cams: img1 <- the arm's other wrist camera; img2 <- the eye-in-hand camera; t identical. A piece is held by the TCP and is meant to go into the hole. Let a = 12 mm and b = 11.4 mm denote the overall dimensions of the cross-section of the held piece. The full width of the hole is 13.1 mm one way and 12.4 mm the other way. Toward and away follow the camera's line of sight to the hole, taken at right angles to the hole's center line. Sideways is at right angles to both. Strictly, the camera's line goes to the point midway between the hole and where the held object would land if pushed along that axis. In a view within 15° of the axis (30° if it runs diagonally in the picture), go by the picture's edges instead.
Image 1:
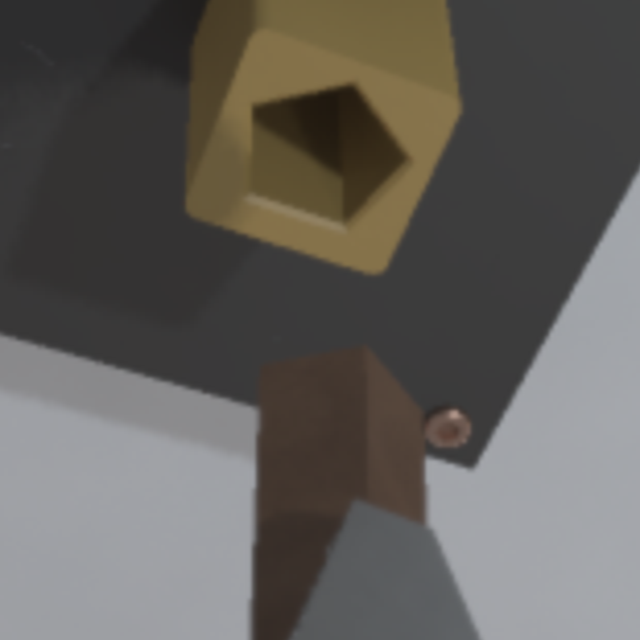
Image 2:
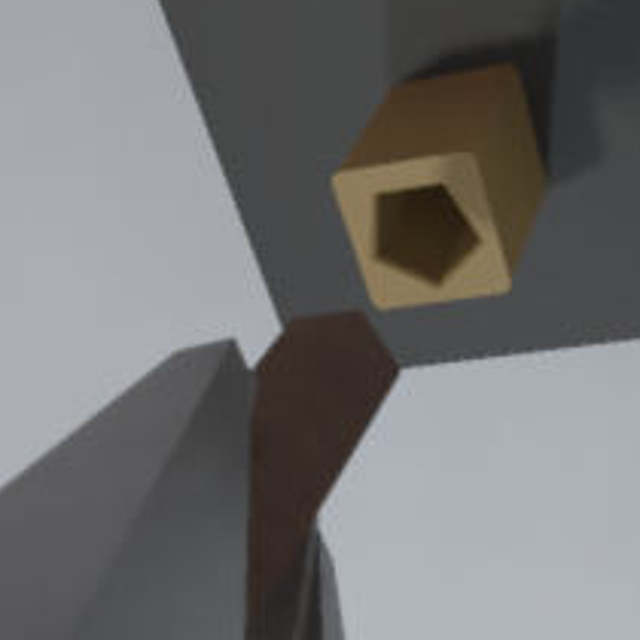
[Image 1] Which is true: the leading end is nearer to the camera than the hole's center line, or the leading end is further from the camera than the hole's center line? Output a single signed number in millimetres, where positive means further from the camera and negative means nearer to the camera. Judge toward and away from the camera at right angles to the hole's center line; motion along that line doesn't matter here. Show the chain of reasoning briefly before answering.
Image 1: leading end at (332, 408), hole at (321, 157)
Image 2: leading end at (340, 360), hole at (422, 233)
Let g be the gap along the axis, d the offset away from image 1's camera, and s the offset to the right in image 1
s ≈ 0.1 mm
In image 1 it looks 17.2 mm out along the axis: 0.52 g + 0.86 d = 17.2
In image 2 it looks 14.7 mm out along the axis: 0.51 g - 0.4 d + 0.76 s = 14.7
Solving: g = 30.1 mm, d = 1.8 mm
Answer: +1.8
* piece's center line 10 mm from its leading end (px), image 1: (332, 510)
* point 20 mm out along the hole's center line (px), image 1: (327, 301)
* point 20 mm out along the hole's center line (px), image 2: (378, 321)
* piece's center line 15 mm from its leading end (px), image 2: (289, 435)
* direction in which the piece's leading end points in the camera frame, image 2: [0.22, -0.47, 0.86]
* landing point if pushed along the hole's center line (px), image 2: (412, 221)
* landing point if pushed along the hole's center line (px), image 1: (323, 177)
